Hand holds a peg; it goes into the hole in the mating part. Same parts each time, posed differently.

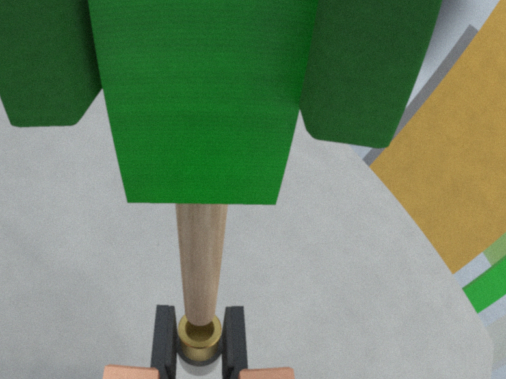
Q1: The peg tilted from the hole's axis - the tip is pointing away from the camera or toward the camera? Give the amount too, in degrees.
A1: 0 deg
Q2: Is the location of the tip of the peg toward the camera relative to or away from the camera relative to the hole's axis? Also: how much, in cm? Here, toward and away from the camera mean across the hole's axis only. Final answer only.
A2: 0.00 cm
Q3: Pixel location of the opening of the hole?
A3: [199, 327]
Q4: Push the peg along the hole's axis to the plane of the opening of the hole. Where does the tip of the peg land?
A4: [199, 327]

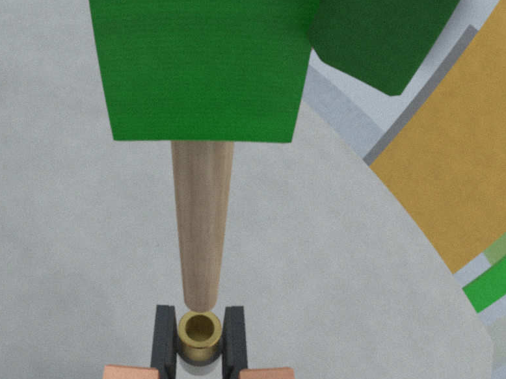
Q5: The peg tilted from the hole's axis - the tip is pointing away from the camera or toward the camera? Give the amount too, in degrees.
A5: 0 deg
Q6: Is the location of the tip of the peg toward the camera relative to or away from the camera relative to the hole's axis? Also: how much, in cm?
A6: Away, 0.01 cm
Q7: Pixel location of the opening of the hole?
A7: [199, 327]
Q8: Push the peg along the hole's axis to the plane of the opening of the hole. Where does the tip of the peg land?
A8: [199, 327]

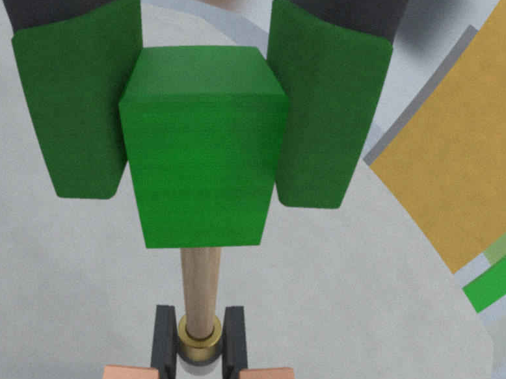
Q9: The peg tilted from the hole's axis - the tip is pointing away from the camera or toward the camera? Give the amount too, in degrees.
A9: Toward, 2 deg
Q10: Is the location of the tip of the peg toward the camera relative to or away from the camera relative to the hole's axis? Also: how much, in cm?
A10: Away, 0.04 cm
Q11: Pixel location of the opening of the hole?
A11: [199, 327]
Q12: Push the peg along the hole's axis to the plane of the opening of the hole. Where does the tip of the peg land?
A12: [199, 326]

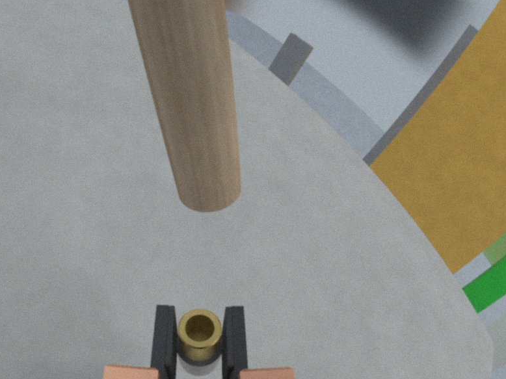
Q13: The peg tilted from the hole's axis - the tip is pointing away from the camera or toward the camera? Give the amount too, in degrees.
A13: 0 deg
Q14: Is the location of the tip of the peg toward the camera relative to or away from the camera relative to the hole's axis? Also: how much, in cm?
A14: Toward, 0.37 cm
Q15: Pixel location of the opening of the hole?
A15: [199, 327]
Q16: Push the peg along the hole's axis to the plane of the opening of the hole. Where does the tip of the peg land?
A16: [202, 340]

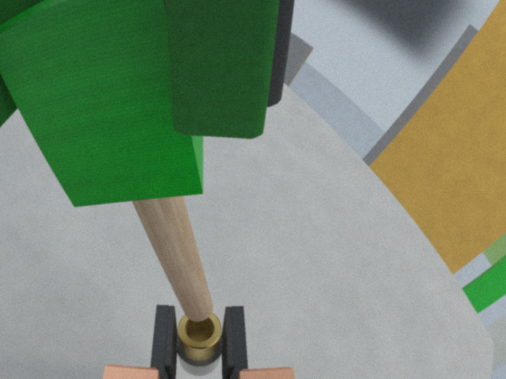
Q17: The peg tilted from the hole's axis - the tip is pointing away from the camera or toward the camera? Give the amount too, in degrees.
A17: 0 deg
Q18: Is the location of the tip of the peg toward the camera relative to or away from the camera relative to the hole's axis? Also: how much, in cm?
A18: Away, 0.15 cm
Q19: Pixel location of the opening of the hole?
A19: [199, 327]
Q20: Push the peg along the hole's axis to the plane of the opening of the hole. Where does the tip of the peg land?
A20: [198, 322]

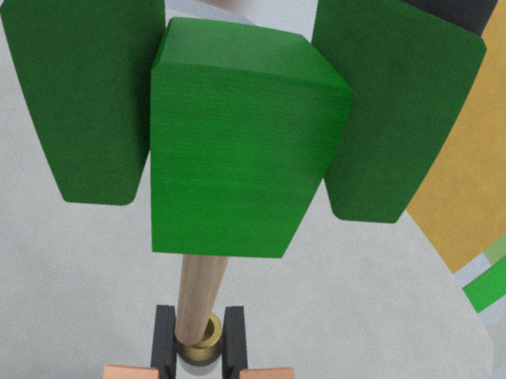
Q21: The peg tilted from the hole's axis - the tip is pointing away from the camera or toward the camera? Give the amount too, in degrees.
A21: Toward, 1 deg
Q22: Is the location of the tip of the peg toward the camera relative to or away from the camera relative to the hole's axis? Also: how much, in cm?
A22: Toward, 0.28 cm
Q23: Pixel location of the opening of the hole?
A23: [199, 327]
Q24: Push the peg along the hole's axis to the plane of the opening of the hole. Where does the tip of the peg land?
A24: [189, 337]

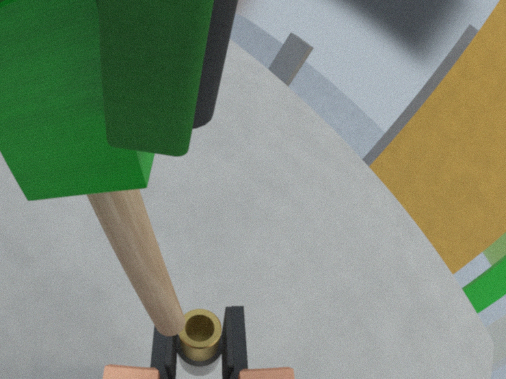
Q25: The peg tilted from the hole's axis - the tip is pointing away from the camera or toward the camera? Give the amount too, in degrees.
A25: Toward, 6 deg
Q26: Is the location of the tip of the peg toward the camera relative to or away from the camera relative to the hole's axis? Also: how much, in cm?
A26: Toward, 0.19 cm
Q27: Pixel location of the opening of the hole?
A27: [199, 327]
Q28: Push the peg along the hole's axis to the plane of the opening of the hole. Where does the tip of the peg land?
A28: [173, 336]

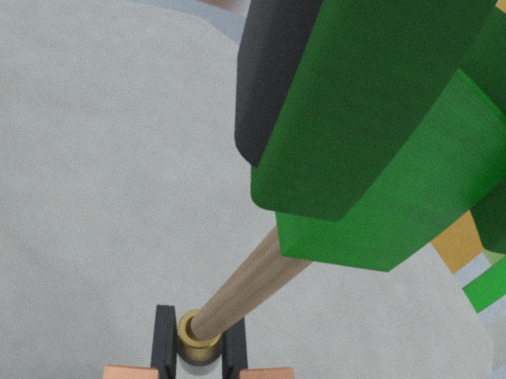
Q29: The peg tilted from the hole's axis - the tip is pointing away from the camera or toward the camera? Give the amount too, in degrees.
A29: Away, 2 deg
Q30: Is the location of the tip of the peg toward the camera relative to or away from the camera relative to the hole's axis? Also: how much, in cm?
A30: Toward, 0.33 cm
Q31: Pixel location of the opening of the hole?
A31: [199, 327]
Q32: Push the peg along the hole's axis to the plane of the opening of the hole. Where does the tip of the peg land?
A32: [204, 339]
